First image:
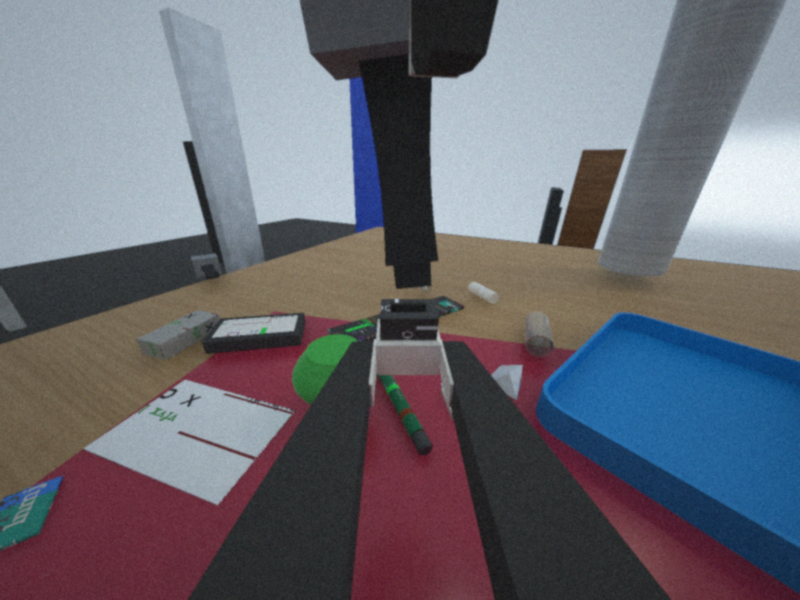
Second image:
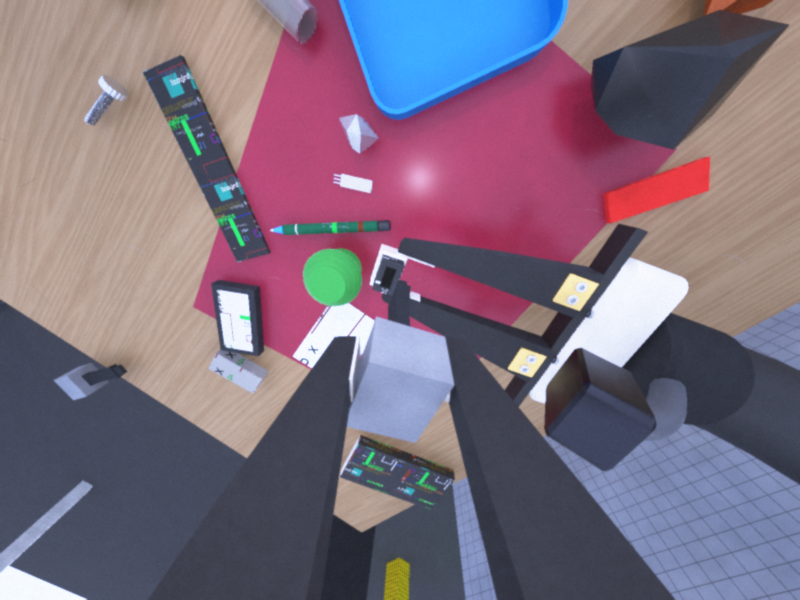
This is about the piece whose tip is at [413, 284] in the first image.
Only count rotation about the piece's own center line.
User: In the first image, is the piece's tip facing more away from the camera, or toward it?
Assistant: away
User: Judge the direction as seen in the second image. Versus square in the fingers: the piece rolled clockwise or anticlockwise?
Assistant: clockwise
